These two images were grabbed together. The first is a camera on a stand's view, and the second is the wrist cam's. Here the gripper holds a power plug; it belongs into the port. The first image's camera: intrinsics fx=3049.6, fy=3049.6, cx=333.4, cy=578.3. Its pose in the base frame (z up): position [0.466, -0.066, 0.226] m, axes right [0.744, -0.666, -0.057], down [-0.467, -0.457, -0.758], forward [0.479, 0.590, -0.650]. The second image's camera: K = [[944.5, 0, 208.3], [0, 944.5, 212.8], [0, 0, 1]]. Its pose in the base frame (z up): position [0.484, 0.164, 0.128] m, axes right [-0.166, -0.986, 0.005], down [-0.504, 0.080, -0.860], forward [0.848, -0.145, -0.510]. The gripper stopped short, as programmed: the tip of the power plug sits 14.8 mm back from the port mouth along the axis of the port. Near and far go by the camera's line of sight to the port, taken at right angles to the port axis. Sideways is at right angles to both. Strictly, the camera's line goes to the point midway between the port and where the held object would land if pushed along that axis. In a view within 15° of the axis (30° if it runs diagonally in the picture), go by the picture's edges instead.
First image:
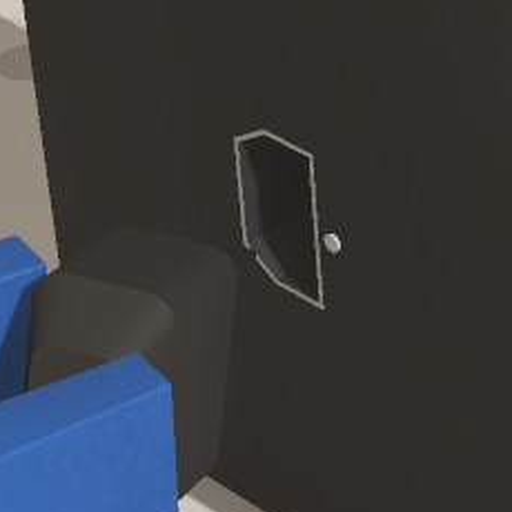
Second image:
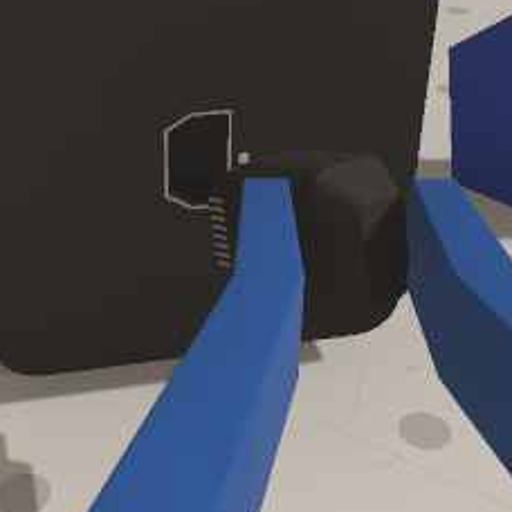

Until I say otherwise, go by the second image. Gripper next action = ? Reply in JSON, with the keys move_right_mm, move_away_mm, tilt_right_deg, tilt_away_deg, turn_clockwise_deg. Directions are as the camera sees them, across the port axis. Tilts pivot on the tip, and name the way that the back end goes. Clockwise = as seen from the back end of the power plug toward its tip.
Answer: {"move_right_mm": -1.8, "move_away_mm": -5.1, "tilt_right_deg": -31, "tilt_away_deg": 9, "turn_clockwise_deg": 0}
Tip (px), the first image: (198, 321)
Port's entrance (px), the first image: (278, 212)
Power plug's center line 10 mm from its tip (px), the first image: (162, 351)
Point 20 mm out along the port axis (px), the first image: (132, 297)
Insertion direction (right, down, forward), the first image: [0.72, -0.48, 0.50]
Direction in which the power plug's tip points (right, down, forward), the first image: [0.32, -0.36, 0.88]
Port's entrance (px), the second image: (198, 161)
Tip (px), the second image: (236, 222)
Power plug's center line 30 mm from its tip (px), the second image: (370, 247)
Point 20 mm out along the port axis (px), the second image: (222, 219)
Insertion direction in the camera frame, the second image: [-0.21, -0.50, 0.84]
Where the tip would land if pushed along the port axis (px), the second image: (217, 180)
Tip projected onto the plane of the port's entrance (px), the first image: (304, 258)

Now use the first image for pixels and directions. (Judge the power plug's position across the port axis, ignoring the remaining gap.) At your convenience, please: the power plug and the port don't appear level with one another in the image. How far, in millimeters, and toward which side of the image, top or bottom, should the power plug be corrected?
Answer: Toward the top, 5.4 mm

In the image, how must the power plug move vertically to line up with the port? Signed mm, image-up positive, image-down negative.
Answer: +5.4 mm
